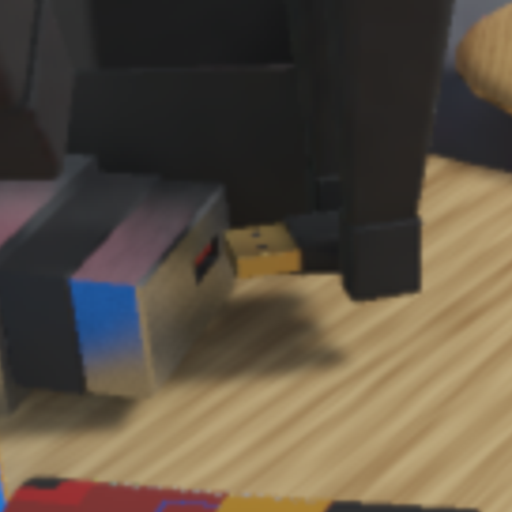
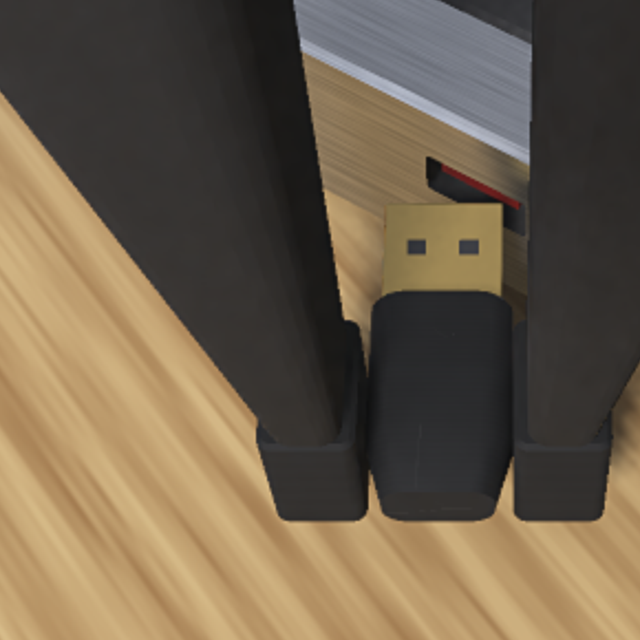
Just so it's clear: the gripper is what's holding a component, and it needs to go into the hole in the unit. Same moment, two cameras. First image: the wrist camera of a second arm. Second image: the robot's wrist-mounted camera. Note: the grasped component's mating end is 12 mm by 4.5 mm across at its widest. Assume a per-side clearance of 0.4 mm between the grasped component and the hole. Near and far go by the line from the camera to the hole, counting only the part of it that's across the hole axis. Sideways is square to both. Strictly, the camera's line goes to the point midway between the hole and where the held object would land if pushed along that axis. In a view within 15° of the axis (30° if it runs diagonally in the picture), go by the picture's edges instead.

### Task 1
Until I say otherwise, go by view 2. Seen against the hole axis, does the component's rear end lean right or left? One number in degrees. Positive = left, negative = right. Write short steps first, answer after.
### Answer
Tip at (444, 215)
30 mm back along its center line: (438, 471)
If it were straight, that would be at (268, 419)
The difference has a component of 161.5 px right
At about 10.54 px/mm, that's 161.5 / 10.54 = 15.3 mm
Its rear end leans asin(15.3 / 30) = 31° that way, so its tip points left
Answer: -31
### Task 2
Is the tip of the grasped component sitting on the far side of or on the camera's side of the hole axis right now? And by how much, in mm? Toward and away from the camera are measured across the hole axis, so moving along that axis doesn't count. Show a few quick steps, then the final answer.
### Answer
View 2: tip at (444, 215), hole at (475, 196)
View 1: tip at (229, 255), hole at (206, 259)
Let g be the gap along the axis, d the offset away from view 2's camera, and s the offset to the right in view 2
s ≈ -1.2 mm
In view 2 it looks 3.6 mm out along the axis: 0.84 g + 0.54 d = 3.6
In view 1 it looks -1.2 mm across the axis (down is positive): 1.0 d - 0.05 s = -1.2
Solving: g = 5.1 mm, d = -1.3 mm
Answer: 1.3 mm to the camera's side
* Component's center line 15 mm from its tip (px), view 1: (307, 244)
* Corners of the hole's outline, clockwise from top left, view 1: (217, 232), (219, 257), (196, 287), (193, 262)
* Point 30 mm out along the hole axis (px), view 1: (359, 272)
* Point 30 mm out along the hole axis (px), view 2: (306, 394)
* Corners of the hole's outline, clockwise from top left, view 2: (425, 154), (526, 206), (525, 238), (426, 187)
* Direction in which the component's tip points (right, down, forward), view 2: [0.00, -0.89, 0.46]
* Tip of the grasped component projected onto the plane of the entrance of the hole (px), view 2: (471, 183)
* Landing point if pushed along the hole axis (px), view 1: (204, 253)
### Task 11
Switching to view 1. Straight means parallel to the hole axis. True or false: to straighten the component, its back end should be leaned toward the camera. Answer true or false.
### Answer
true
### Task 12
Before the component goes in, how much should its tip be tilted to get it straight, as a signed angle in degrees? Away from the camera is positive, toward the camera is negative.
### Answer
+31°
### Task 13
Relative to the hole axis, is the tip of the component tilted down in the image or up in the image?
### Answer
Down
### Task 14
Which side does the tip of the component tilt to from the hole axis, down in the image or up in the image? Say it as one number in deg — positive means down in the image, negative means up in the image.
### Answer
12
